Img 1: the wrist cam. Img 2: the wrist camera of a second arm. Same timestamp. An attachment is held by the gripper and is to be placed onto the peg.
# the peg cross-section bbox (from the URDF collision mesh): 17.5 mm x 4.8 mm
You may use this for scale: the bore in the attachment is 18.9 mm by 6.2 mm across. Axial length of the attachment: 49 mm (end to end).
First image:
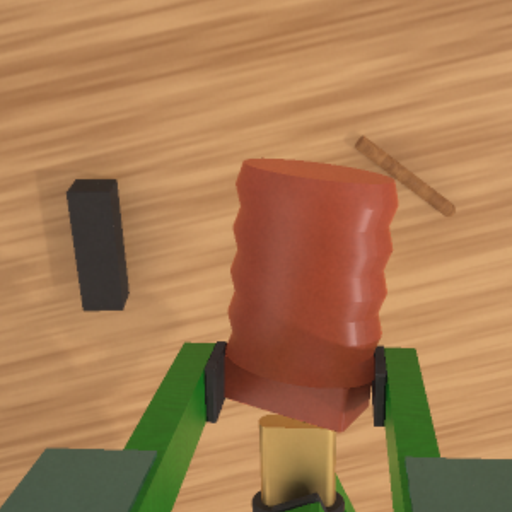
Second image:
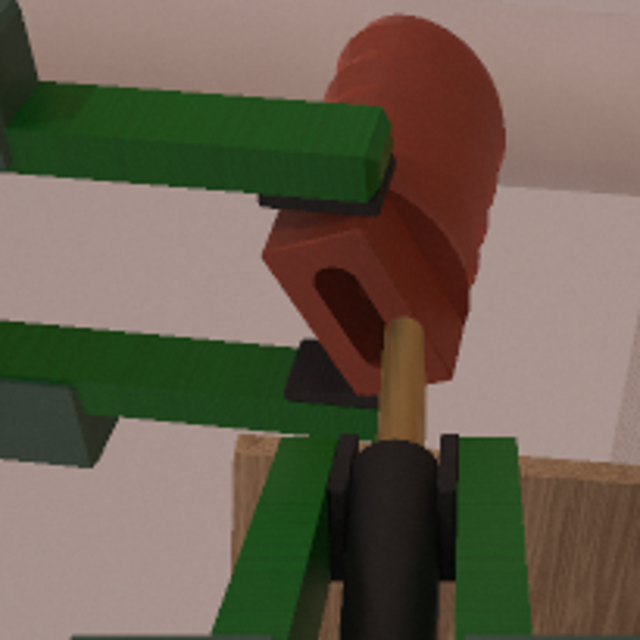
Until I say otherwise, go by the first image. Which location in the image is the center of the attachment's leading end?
(296, 401)
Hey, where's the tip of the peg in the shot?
(297, 421)
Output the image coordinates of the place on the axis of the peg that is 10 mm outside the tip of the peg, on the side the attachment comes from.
(297, 384)
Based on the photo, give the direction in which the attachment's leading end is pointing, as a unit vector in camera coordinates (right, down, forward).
[-0.10, 0.95, 0.31]
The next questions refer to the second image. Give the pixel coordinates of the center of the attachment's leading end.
(359, 320)
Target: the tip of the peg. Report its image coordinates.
(406, 370)
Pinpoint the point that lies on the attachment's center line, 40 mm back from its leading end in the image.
(415, 133)
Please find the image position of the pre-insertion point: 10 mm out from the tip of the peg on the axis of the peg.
(408, 319)
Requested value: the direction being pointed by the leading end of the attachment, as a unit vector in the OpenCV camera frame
[-0.15, 0.75, -0.65]
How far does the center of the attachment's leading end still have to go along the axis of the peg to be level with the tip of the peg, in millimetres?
9.7 mm
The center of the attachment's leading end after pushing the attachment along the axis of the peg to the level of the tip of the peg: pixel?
(355, 369)
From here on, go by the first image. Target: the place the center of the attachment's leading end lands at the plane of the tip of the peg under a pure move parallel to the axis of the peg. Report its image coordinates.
(296, 439)
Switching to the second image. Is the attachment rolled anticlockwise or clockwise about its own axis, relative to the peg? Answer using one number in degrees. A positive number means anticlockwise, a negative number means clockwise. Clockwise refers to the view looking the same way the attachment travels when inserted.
-24
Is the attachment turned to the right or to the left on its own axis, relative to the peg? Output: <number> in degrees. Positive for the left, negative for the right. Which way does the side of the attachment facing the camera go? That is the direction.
24
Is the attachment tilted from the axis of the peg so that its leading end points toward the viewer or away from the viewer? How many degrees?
Away, 6 degrees
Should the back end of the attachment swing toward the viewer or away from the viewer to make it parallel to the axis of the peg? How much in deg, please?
Away, 6 degrees
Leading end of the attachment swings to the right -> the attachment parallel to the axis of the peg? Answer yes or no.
Yes
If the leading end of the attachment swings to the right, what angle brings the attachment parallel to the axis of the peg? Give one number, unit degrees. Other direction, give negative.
8
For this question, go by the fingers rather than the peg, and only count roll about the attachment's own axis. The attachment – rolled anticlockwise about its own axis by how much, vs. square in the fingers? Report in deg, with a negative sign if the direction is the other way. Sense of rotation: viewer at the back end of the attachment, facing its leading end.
-23
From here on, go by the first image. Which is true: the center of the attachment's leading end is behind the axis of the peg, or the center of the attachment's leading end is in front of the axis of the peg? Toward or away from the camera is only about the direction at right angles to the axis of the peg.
In front
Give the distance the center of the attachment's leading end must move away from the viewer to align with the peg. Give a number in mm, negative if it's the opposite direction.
6.4
